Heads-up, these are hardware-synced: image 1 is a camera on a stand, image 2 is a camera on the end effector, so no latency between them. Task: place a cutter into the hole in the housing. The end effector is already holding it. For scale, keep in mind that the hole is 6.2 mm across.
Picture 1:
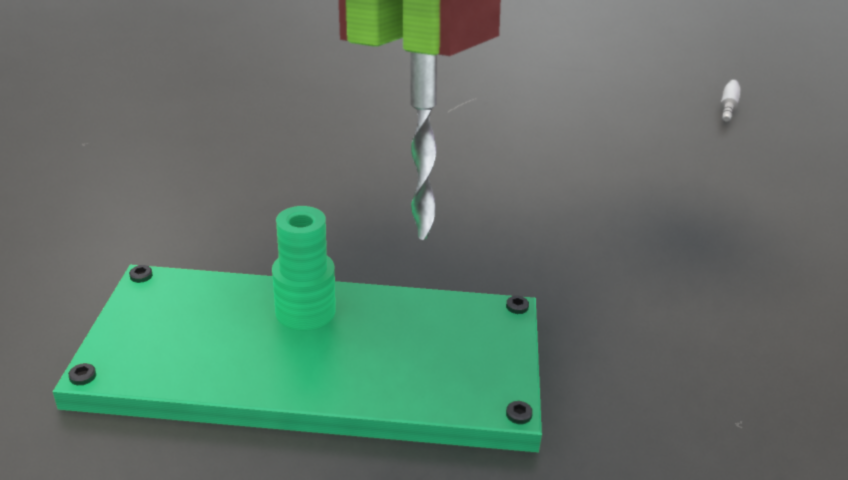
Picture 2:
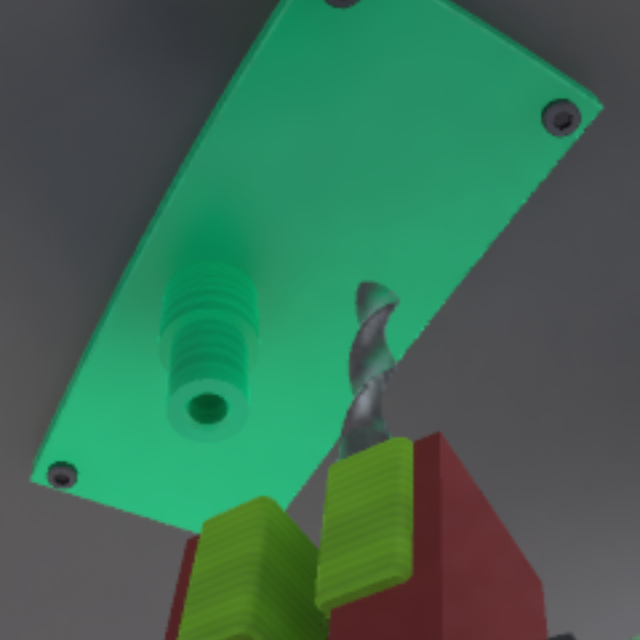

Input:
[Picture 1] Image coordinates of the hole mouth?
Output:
(300, 219)
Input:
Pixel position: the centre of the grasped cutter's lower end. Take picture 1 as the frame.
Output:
(423, 234)
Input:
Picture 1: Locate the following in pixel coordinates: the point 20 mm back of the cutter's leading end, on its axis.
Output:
(423, 157)
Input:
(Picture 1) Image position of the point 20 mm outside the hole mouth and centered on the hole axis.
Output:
(297, 151)
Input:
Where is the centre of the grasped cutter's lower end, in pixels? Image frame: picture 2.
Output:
(378, 292)
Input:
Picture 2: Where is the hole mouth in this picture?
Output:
(207, 411)
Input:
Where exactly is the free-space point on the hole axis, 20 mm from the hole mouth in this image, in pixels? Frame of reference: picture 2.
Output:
(207, 505)
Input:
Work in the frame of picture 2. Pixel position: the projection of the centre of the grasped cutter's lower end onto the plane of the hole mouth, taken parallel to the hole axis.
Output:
(374, 273)
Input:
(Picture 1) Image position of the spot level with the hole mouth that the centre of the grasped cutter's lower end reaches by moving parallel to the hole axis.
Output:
(422, 250)
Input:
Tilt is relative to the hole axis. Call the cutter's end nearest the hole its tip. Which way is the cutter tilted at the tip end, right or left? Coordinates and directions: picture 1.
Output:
Right
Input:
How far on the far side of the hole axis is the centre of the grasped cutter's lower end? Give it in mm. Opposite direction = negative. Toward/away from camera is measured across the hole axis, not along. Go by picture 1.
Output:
-14.0
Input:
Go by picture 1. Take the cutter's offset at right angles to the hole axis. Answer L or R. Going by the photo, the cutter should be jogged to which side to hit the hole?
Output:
L
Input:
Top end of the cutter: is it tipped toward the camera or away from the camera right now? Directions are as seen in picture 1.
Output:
away
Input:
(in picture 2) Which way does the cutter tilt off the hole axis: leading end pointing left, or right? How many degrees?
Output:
Right, 9.0°
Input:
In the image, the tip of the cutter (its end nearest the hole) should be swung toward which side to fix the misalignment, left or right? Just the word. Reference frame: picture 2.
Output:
left
